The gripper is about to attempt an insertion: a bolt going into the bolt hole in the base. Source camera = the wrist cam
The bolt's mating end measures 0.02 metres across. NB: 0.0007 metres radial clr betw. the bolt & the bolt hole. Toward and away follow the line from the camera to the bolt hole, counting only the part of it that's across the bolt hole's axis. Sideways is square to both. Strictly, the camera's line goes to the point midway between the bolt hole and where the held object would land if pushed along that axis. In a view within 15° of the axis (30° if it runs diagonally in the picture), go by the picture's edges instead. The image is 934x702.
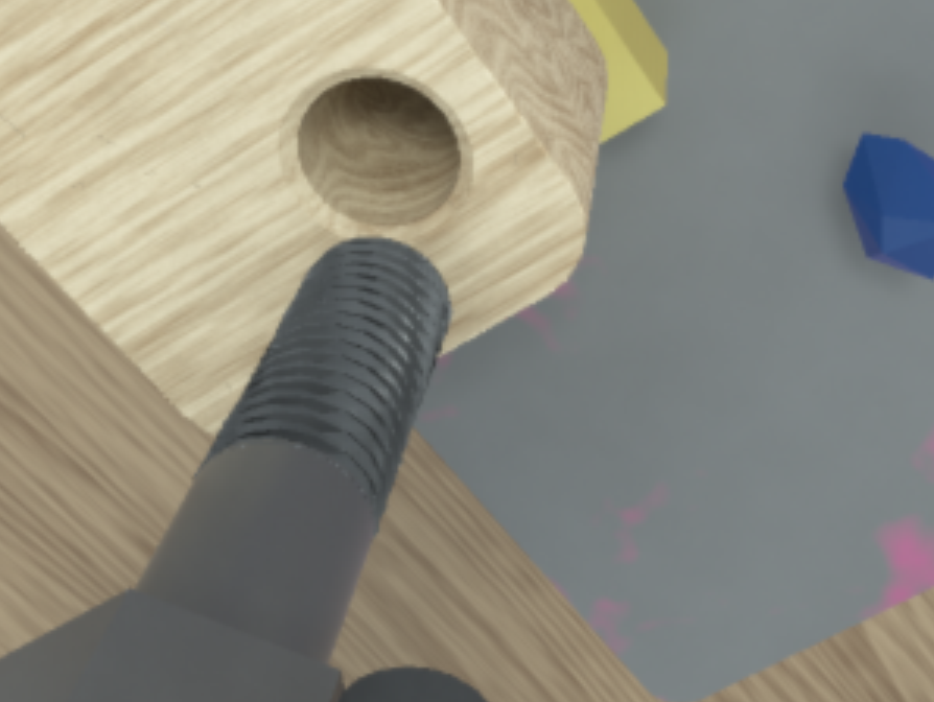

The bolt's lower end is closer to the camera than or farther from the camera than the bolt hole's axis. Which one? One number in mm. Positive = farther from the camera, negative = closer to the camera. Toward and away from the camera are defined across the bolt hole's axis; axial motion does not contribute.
+16.7
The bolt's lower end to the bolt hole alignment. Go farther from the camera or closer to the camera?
Closer
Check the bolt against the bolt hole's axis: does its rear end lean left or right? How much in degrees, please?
Left, 1°
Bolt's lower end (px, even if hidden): (379, 298)
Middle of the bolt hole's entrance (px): (376, 160)
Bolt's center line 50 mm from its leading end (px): (278, 524)
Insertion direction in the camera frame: [-0.02, -0.50, 0.87]
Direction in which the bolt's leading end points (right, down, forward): [0.00, -0.50, 0.87]
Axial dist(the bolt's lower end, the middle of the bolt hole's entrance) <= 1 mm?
No
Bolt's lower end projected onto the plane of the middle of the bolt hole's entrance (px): (385, 283)
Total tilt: 2°
